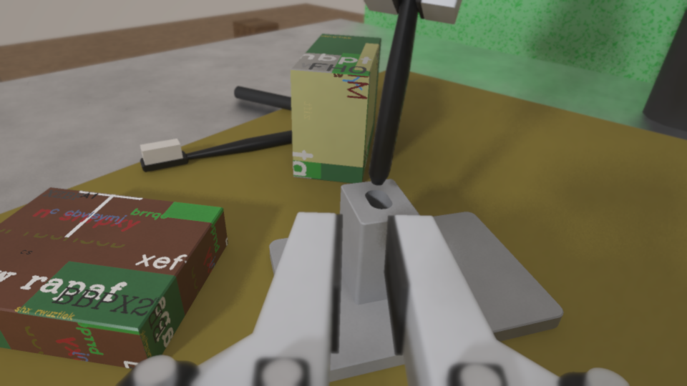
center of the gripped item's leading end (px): (377, 180)
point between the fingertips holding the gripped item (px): (408, 9)
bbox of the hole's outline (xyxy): [364, 190, 392, 209]
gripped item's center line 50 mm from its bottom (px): (404, 34)
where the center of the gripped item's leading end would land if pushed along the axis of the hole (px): (376, 197)
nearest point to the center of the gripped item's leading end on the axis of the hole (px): (380, 182)
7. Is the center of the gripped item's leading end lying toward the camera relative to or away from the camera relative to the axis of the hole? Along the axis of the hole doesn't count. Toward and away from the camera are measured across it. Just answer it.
away
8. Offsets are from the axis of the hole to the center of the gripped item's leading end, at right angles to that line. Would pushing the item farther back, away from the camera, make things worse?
Yes
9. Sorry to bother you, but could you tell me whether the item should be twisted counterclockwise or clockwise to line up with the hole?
Counterclockwise
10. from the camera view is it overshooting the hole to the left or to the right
to the left
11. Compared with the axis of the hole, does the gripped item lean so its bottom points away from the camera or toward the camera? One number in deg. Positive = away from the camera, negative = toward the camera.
-1.2
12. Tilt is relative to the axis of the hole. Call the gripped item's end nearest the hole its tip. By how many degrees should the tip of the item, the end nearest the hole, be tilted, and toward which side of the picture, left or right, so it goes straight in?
4.4° to the right
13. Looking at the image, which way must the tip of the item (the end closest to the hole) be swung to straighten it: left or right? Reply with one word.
right
